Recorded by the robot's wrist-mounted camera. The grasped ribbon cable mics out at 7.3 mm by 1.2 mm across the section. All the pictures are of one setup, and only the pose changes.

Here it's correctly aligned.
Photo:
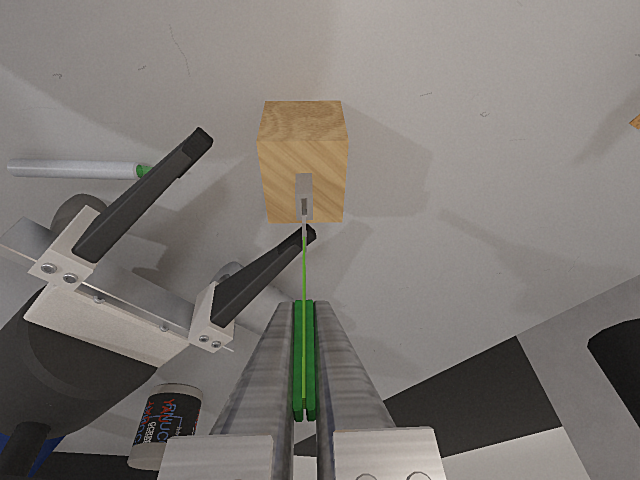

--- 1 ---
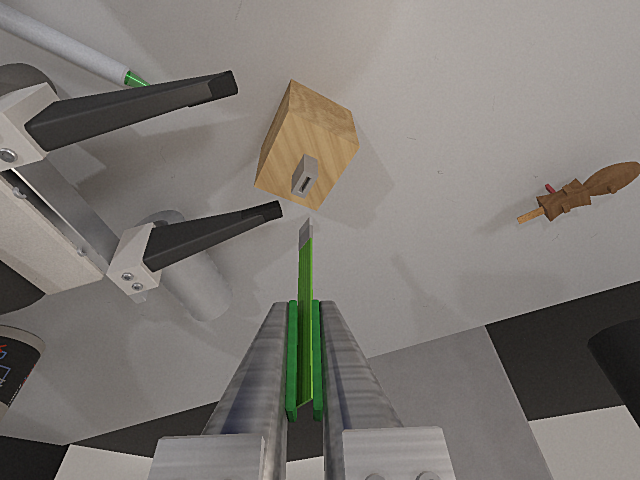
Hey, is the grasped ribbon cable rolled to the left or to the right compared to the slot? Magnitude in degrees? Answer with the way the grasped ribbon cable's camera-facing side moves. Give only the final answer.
Right, 3°
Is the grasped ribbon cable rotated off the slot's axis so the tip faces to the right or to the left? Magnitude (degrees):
Right, 1°
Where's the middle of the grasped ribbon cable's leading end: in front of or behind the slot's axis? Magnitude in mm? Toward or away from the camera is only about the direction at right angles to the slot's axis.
In front, 1.6 mm
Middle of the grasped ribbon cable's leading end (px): x=305, y=223
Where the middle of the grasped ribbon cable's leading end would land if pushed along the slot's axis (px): x=305, y=182

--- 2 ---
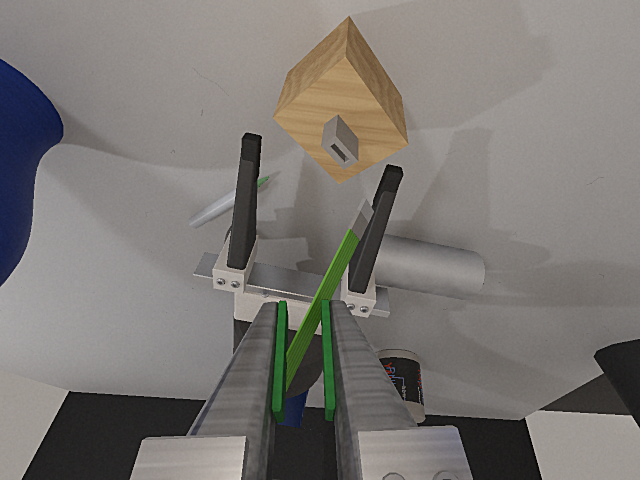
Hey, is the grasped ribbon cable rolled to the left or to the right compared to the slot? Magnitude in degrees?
Right, 18°
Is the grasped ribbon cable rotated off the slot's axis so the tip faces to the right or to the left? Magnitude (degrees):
Right, 23°
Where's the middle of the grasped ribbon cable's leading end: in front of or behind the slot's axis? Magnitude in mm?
Behind, 1.4 mm
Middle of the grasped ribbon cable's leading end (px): x=368, y=204
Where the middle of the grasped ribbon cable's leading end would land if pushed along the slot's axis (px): x=368, y=157

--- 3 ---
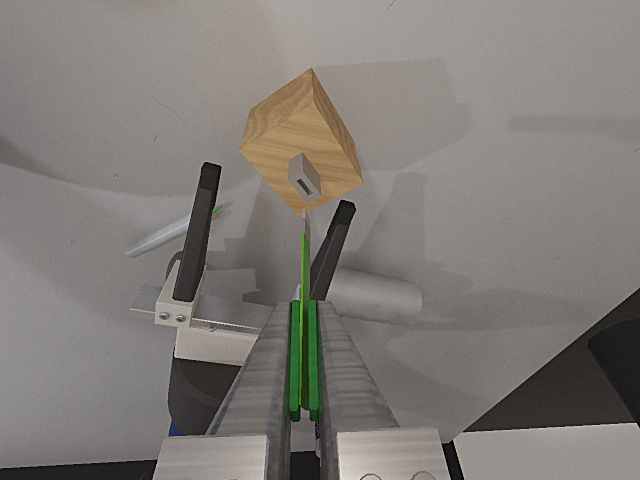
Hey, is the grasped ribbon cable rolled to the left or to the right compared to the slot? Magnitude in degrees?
Right, 19°
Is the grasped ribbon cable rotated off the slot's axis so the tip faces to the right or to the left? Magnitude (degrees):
Right, 1°
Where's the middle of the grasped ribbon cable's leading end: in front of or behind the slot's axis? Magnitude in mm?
Behind, 2.1 mm
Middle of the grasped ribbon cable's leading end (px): x=306, y=216
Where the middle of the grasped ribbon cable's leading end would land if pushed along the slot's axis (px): x=306, y=192

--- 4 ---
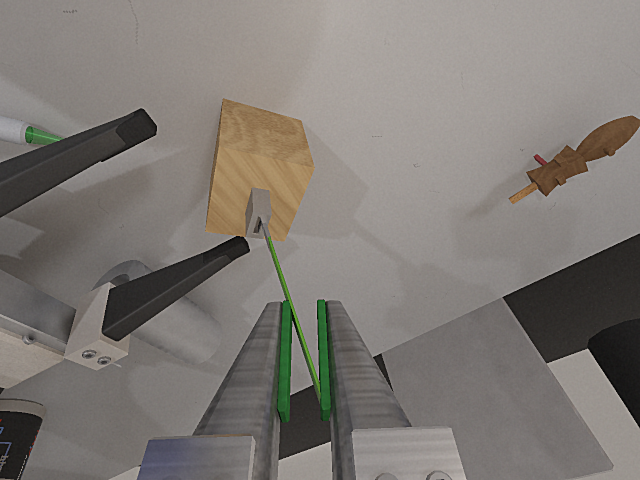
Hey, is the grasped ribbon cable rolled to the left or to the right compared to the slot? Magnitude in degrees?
Left, 20°
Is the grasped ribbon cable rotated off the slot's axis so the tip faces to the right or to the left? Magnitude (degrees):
Left, 10°
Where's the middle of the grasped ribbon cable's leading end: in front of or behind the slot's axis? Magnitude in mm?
In front, 3.5 mm
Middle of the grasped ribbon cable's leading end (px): x=262, y=222
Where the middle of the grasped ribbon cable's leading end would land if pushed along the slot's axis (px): x=262, y=218

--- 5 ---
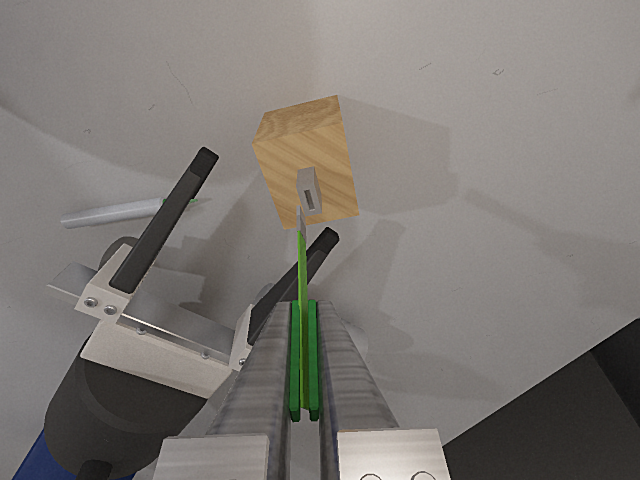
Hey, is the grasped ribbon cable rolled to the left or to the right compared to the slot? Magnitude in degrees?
0°
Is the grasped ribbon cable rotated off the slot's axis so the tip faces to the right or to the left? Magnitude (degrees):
Left, 4°
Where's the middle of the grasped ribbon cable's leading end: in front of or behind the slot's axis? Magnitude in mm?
Behind, 0.3 mm
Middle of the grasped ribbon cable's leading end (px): x=301, y=212
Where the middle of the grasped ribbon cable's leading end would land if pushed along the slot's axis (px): x=301, y=200
